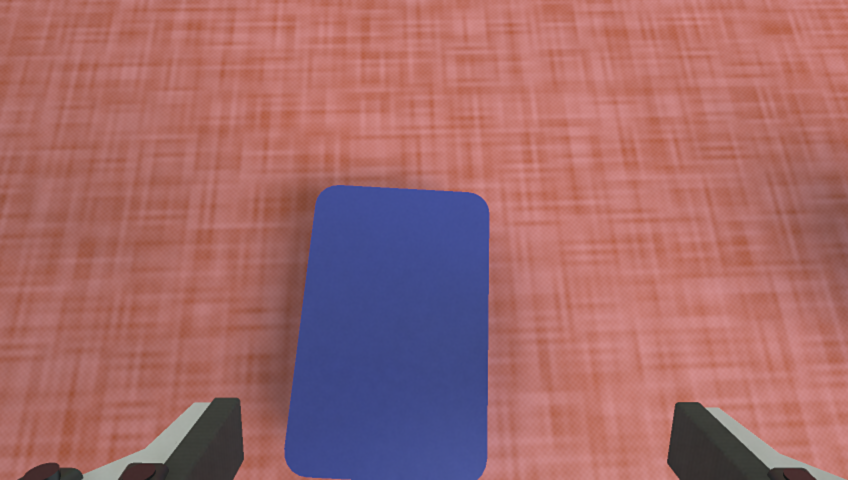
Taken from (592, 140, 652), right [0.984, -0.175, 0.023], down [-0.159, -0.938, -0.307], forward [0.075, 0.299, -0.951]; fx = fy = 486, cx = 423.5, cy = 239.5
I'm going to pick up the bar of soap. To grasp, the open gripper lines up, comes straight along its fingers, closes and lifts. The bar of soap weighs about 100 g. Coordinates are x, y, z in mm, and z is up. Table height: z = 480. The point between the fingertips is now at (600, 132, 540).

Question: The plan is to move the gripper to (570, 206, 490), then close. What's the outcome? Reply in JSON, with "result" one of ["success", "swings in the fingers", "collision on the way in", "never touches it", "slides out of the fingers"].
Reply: {"result": "collision on the way in"}

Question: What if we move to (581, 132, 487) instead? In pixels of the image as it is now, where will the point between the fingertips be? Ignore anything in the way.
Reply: (382, 431)

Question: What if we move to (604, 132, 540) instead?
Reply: (475, 427)

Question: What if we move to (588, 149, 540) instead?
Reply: (390, 359)

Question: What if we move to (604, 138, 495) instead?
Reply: (453, 398)

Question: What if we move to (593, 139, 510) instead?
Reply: (417, 402)
